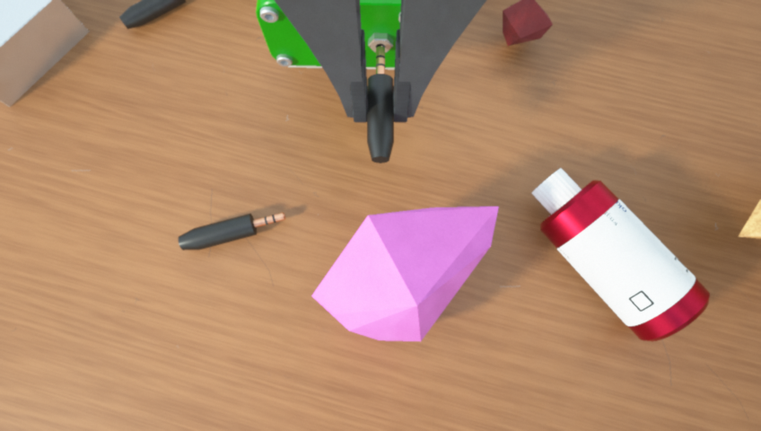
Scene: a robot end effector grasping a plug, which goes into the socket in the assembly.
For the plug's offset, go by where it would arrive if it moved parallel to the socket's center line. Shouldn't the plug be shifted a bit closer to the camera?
No
